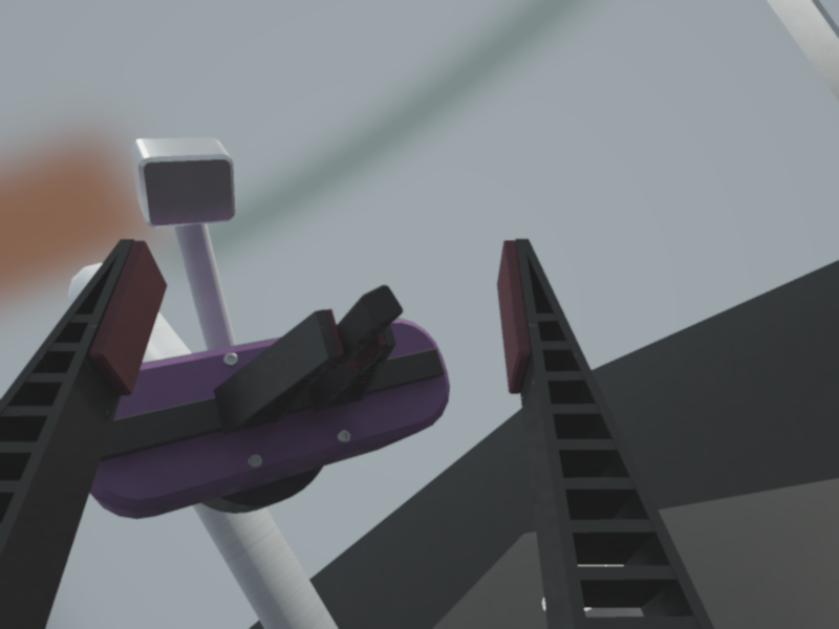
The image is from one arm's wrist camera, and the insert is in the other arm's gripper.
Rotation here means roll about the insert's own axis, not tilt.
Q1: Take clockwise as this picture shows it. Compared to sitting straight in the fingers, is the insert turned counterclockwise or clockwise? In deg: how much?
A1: counterclockwise, 17 degrees
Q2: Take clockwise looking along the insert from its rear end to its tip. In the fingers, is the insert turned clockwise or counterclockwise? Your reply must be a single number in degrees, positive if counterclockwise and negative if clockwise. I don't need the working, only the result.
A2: -17
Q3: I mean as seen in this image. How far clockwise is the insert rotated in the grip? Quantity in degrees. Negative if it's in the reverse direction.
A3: -17
